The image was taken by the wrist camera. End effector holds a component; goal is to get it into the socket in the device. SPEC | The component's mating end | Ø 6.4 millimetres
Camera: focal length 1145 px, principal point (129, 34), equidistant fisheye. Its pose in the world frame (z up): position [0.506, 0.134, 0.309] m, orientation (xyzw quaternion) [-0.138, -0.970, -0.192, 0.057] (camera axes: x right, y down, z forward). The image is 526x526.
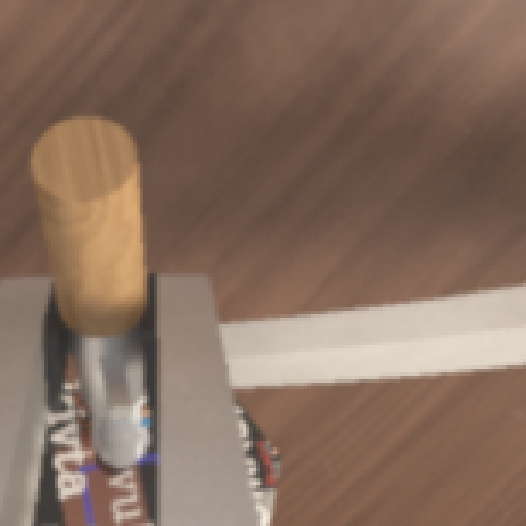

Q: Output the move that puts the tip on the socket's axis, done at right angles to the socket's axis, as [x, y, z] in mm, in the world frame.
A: [1.1, -0.4, -0.6]
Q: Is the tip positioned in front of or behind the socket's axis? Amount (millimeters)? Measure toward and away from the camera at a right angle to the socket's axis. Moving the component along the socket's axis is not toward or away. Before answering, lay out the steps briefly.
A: Tip at (121, 452), socket at (114, 454)
Gap along the axis ≈ 1.7 mm
Pushed straight in, it lands at (122, 456)
Its miss has a component of 3.2 px toward the viewer
Scale that way ≈ 5.68 px/mm
Offset = 3.2 / 5.68 = 0.6 mm
So: in front, 0.6 mm
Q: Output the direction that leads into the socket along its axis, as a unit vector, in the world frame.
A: [0.13, 0.90, -0.42]
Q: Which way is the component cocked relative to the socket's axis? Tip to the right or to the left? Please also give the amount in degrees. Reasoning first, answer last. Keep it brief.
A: Tip at (121, 452)
50 mm back along its center line: (101, 297)
If it were straight, that would be at (106, 297)
The difference has a component of 4.4 px to the left
At about 8.25 px/mm, that's 4.4 / 8.25 = 0.5 mm
Its tail end leans asin(0.5 / 50) = 1° that way, so its tip points to the right
So: right, 1 deg
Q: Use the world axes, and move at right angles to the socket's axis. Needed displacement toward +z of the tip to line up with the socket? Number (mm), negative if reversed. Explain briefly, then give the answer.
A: Move to the right ≈ -1.2 mm, along [-0.98, 0.18, 0.08]
Move away from the viewer ≈ 0.6 mm, along [-0.15, -0.40, -0.90]
z: -1.2 × 0.08 + 0.6 × -0.9 = -0.6 mm
So: -0.6
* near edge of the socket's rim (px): (116, 473)
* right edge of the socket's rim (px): (135, 451)
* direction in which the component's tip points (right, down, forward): [0.04, 0.68, 0.73]
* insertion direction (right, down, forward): [0.03, 0.68, 0.73]
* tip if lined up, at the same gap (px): (114, 450)
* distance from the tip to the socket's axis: 1.3 mm
